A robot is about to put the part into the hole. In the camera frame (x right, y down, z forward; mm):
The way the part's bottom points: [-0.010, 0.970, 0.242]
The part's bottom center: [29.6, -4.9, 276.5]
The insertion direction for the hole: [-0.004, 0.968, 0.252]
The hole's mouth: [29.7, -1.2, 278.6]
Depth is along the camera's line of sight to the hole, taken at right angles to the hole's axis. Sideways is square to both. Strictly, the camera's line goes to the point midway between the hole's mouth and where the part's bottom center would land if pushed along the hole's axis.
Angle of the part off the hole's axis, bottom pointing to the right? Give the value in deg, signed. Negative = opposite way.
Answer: 0

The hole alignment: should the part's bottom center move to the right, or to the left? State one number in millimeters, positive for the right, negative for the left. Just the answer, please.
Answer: 0

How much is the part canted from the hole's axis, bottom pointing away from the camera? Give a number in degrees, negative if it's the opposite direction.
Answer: -1

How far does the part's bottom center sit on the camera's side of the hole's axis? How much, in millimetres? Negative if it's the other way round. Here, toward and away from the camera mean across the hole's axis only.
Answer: +1
